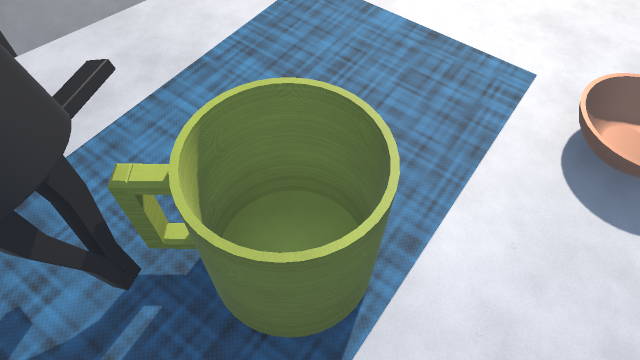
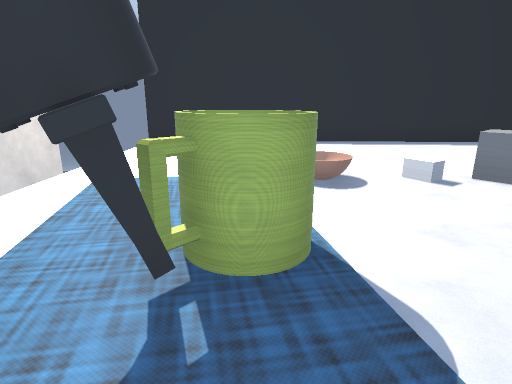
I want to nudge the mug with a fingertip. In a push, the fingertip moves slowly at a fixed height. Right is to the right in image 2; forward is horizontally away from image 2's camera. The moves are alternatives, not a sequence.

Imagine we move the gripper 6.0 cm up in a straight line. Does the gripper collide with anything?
No.

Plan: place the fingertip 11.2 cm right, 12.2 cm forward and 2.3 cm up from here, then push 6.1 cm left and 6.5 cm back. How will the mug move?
It slides, and turns clockwise by about 15° (seen from above).
